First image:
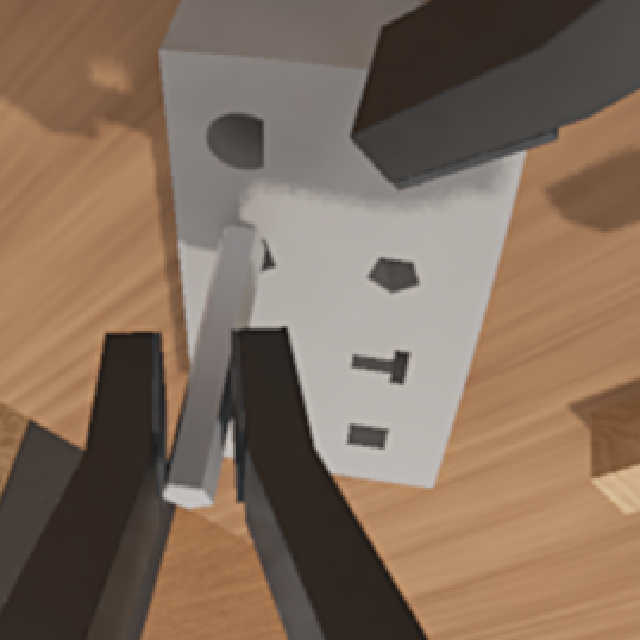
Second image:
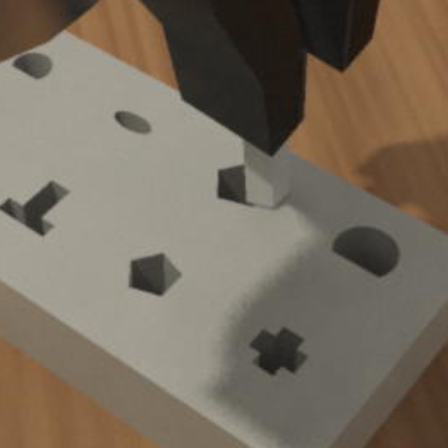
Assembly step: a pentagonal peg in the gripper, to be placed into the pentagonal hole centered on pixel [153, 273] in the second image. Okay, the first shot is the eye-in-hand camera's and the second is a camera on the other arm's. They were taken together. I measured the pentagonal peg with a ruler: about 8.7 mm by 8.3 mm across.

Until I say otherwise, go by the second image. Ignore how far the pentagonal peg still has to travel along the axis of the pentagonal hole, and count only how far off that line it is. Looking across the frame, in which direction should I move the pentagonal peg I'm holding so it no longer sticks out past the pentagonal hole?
To the left.
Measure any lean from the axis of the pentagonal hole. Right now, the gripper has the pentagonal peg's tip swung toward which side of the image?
Right
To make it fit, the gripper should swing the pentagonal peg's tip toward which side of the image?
Left
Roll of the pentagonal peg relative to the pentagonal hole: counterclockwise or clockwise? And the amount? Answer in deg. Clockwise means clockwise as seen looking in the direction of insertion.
1° clockwise
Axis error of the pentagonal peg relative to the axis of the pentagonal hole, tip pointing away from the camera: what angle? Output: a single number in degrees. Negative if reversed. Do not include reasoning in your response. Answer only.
-2
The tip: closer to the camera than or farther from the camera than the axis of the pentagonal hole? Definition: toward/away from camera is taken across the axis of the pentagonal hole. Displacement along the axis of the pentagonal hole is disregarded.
Farther
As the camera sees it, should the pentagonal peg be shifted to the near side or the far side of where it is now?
the near side
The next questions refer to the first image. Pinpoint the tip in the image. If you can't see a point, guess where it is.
[242, 238]
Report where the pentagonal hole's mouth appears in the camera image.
[394, 275]
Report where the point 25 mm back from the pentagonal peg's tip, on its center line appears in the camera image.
[217, 351]
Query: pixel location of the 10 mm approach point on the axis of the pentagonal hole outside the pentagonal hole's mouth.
[389, 316]
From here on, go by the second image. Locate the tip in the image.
[266, 192]
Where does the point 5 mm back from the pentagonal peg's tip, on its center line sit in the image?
[265, 174]
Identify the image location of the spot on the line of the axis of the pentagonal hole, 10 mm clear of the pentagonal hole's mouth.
[151, 239]
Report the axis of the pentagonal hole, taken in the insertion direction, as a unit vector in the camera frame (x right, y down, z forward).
[0.02, 0.59, 0.80]
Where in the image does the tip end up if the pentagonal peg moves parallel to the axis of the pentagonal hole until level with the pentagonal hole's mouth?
[265, 194]
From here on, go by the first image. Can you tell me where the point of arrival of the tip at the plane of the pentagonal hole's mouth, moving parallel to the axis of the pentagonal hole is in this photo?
[242, 237]
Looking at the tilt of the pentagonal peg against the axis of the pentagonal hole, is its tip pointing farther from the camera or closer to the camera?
Closer
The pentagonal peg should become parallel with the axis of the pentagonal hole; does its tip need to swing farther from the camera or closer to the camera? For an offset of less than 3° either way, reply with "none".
Farther
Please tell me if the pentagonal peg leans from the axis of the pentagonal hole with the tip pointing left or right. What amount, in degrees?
1° left
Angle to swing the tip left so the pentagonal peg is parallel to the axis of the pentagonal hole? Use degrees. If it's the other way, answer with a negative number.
-1
